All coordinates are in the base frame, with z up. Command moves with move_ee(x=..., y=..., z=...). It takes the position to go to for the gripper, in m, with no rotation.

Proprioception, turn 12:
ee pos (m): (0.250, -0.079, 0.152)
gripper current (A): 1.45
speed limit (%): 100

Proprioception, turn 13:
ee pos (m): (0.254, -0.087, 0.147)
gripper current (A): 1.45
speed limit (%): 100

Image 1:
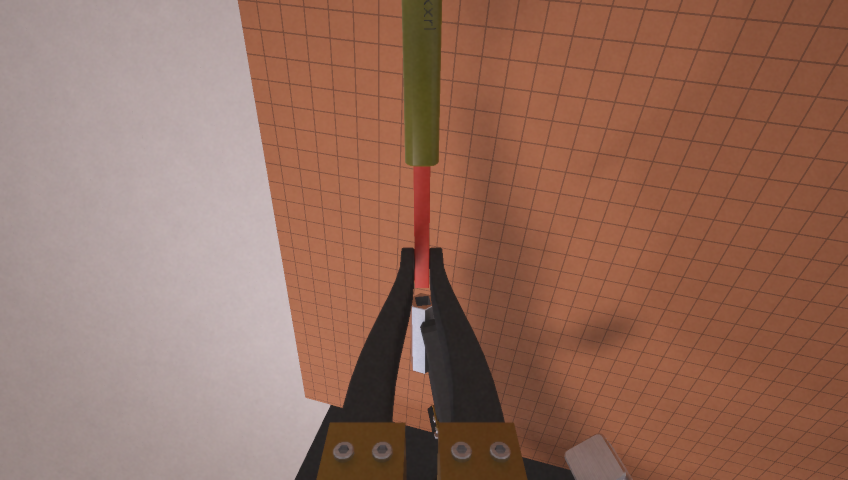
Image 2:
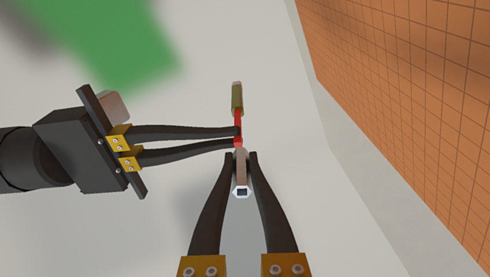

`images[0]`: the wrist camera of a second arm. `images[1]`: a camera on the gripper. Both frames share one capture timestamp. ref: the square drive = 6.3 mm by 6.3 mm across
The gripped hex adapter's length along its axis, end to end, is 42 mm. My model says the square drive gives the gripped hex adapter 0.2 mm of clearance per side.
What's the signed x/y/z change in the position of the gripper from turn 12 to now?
(0.004, -0.008, -0.005)
